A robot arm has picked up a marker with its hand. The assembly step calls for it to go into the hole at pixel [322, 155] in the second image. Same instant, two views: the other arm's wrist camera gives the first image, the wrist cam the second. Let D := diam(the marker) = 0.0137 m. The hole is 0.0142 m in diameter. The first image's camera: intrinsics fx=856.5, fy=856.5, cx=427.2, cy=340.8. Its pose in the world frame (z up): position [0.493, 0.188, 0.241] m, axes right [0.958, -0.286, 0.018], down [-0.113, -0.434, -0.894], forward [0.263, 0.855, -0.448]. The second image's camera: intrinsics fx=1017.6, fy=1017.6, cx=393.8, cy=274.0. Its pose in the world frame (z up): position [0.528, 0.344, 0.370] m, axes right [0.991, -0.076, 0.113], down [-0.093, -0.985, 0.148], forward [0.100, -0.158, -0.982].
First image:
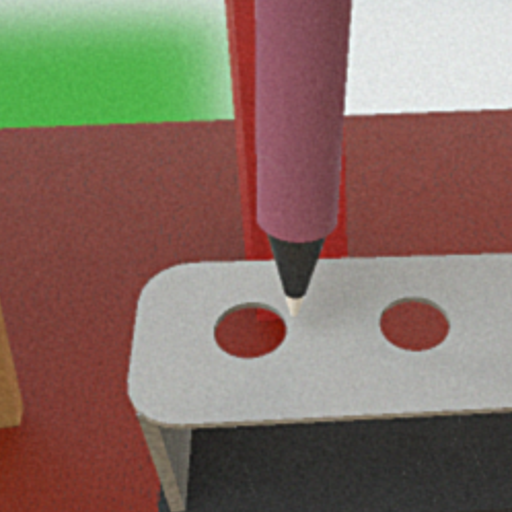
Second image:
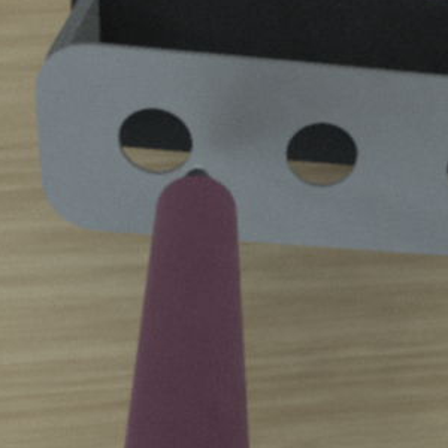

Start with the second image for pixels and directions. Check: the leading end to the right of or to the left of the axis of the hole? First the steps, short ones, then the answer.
Leading end at (198, 168), hole at (322, 155)
Gap along the axis ≈ 6.2 mm
Pushed straight in, it lands at (201, 153)
Its miss has a component of 120.7 px to the left
Scale that way ≈ 5.14 px/mm
Offset = 120.7 / 5.14 = 23.5 mm
Final answer: Left

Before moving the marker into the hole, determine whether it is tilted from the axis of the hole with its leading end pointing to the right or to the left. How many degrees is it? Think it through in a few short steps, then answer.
Leading end at (198, 168)
50 mm back along its center line: (193, 285)
If it were straight, that would be at (166, 323)
The difference has a component of 24.6 px to the right
At about 6.87 px/mm, that's 24.6 / 6.87 = 3.6 mm
Its back end leans asin(3.6 / 50) = 4° that way, so its leading end points to the left
Final answer: 4° left

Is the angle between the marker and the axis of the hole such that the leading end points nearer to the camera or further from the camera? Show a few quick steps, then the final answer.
Leading end at (198, 168)
50 mm back along its center line: (193, 285)
If it were straight, that would be at (166, 323)
The difference has a component of 38.3 px nearer to the camera
At about 5.48 px/mm, that's 38.3 / 5.48 = 7.0 mm
Its back end leans asin(7.0 / 50) = 8° that way, so its leading end points further from the camera
Final answer: Further
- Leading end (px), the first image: (294, 314)
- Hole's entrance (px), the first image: (414, 323)
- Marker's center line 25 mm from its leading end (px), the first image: (297, 204)
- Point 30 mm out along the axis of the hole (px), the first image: (424, 212)
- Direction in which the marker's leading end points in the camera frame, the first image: [-0.13, 0.72, 0.68]
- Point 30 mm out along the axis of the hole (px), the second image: (323, 234)
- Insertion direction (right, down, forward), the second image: [-0.07, -0.55, 0.83]
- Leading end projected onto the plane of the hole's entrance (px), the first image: (296, 334)
